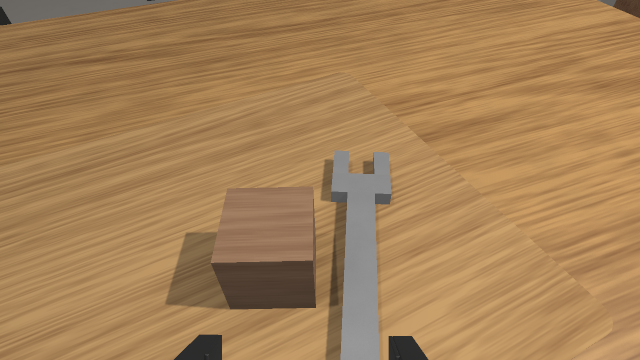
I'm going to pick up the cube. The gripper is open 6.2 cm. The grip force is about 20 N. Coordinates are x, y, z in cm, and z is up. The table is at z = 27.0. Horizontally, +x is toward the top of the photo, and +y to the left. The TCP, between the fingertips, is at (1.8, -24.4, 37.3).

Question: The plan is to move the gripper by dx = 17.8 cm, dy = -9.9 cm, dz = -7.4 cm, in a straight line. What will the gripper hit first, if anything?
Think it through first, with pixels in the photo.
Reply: Path of the gripper's tip: (304, 353) to (433, 166)
Height above the table: 10.3 cm to 2.9 cm
Nothing is in the way.
Answer: Nothing

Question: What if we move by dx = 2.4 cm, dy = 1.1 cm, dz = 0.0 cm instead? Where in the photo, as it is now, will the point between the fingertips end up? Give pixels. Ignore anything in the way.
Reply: (280, 293)

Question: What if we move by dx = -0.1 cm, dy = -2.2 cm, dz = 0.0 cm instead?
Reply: (362, 355)

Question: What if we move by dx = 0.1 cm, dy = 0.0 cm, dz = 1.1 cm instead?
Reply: (303, 339)

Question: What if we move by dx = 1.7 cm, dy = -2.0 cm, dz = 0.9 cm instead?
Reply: (357, 298)

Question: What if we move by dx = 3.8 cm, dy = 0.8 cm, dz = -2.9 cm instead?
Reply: (293, 296)

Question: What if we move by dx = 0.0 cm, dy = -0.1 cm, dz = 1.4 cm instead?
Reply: (306, 338)

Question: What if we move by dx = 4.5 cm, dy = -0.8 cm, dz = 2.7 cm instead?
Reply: (324, 212)
